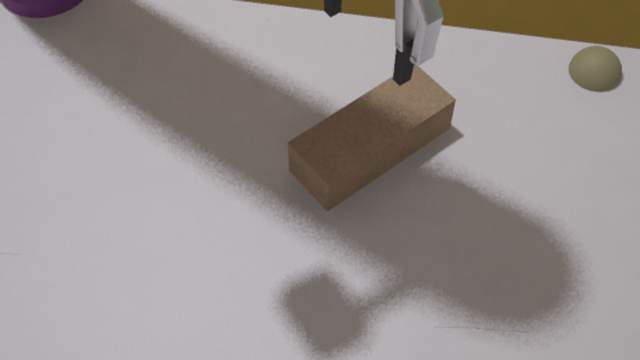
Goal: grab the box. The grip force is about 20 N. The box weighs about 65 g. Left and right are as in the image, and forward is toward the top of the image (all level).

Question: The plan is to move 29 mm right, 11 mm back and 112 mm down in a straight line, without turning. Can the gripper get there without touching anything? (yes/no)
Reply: no
